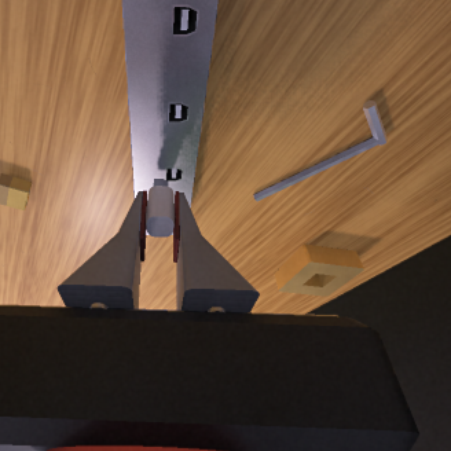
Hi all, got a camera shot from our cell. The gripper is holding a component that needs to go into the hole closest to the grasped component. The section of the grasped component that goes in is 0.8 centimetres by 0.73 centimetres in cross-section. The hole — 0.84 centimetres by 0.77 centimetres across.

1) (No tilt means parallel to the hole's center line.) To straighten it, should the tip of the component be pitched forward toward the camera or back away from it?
The tip should be pitched forward toward the camera.
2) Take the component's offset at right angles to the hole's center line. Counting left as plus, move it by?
-6.8 mm
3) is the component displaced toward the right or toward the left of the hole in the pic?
toward the left
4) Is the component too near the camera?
No
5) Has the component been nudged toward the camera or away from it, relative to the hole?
Away from it
